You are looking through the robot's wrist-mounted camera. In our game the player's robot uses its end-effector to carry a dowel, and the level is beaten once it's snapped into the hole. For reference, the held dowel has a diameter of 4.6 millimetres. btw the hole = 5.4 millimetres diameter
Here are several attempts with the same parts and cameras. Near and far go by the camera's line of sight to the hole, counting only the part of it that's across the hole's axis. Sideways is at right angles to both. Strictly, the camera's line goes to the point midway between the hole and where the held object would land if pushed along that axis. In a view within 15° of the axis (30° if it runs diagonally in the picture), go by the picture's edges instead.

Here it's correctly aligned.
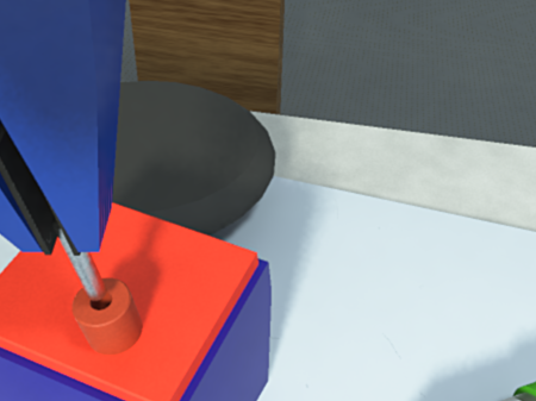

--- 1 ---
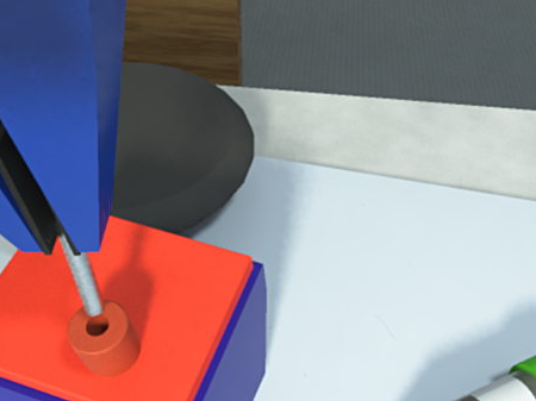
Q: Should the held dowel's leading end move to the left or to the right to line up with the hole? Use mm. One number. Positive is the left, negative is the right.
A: 2
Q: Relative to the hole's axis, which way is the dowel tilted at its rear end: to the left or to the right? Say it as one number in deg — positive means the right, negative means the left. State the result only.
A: 9

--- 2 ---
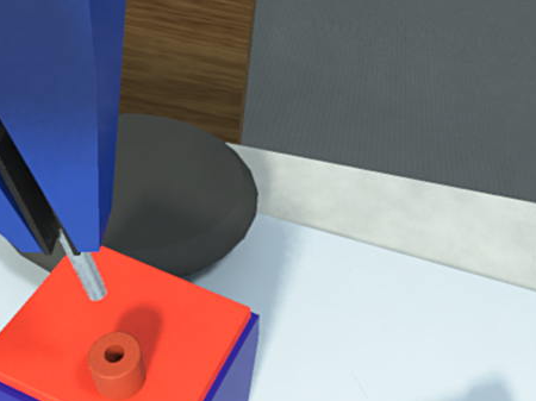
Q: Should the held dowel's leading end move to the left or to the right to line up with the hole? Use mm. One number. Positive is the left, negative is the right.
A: 0
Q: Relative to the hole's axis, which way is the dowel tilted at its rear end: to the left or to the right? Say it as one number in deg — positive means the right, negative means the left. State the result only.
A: -5

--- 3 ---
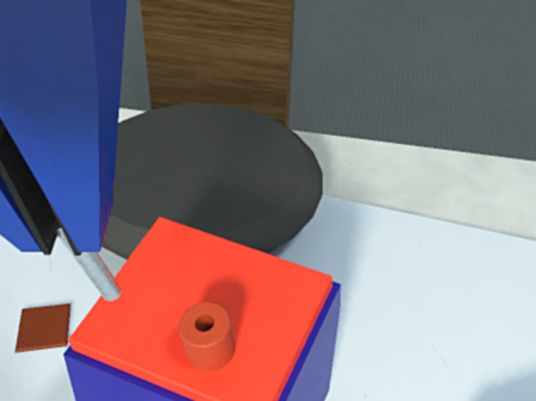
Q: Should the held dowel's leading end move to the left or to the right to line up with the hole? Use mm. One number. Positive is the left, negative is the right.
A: -19
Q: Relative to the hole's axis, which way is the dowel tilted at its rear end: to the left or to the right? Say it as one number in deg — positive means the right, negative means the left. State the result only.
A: -8

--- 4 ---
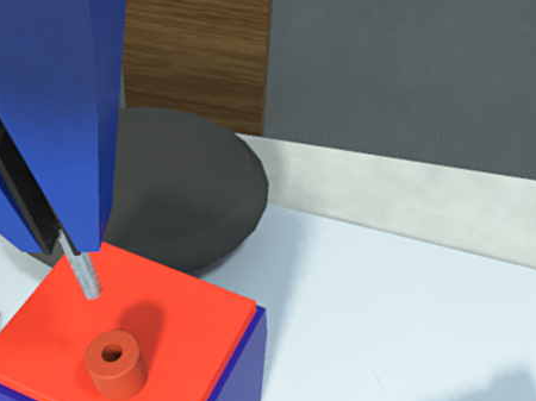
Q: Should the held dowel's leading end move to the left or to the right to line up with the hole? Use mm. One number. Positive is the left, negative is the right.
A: 2
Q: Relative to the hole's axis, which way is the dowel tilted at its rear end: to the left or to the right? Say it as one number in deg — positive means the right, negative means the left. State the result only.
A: 0

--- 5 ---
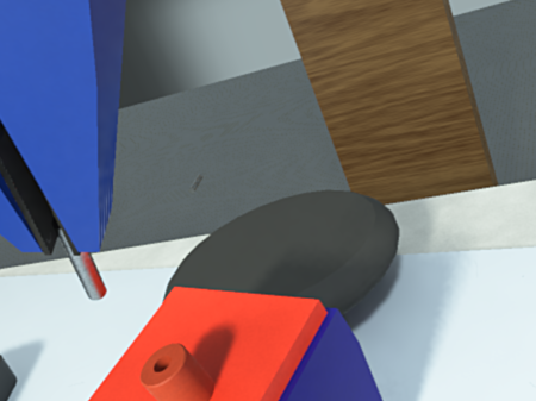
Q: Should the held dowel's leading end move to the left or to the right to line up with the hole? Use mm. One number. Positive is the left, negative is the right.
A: 0
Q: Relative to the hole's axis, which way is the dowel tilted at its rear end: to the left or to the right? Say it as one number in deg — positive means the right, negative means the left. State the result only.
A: 10

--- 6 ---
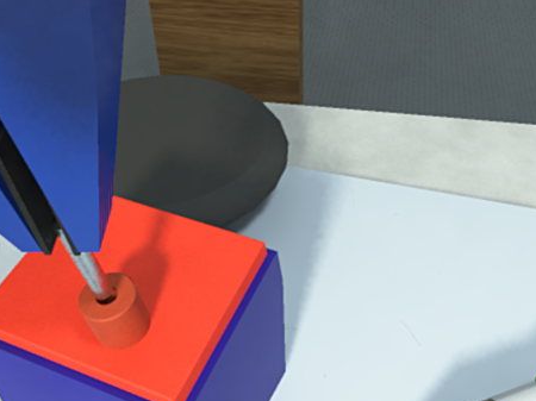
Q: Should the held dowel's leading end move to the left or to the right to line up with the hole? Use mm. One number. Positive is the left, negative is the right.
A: 0
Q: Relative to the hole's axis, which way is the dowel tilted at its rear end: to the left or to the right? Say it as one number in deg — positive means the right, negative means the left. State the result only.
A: 0

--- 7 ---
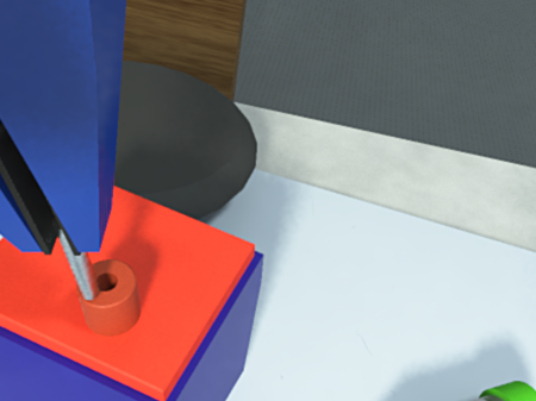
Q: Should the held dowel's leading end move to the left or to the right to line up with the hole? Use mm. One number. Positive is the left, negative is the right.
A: -4
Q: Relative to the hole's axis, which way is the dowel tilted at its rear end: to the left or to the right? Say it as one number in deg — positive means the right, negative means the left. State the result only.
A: -3
